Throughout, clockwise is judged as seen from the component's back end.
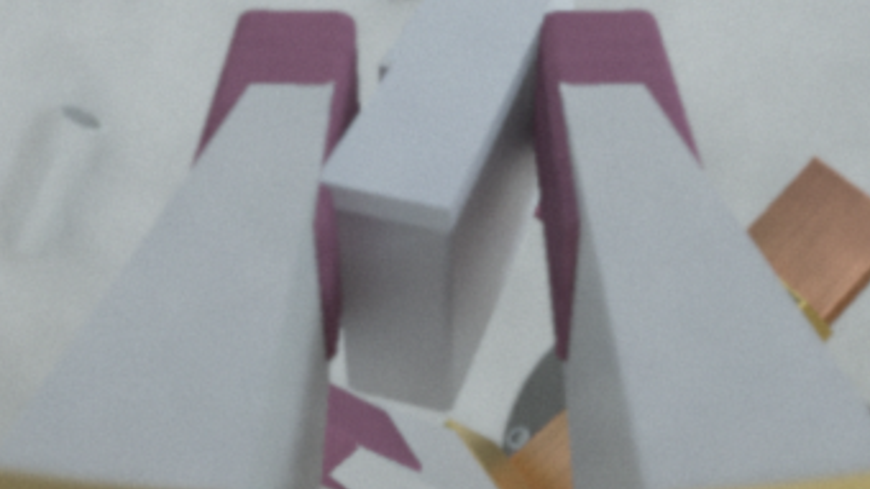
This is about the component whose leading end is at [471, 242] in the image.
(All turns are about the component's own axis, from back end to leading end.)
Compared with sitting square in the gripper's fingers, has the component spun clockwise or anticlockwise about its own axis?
clockwise

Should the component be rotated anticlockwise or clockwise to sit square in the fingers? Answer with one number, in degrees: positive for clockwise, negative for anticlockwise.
-18
